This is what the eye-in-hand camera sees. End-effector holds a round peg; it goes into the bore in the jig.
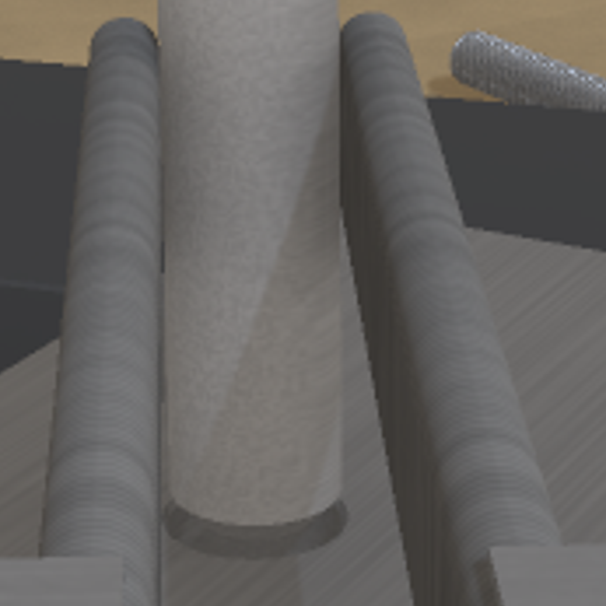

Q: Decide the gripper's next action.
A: It's lined up and straight, so push it straight in.
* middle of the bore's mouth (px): (254, 516)
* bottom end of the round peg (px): (256, 514)
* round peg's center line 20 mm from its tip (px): (251, 226)
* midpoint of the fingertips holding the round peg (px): (249, 119)
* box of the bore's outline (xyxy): [168, 478, 341, 556]
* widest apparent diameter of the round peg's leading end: 109 px
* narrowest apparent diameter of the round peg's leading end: 49 px
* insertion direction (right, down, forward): [0.02, 0.96, 0.28]
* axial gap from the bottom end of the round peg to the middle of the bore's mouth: 0.1 mm
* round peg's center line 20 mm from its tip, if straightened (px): (251, 226)
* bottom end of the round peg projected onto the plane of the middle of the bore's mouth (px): (256, 516)
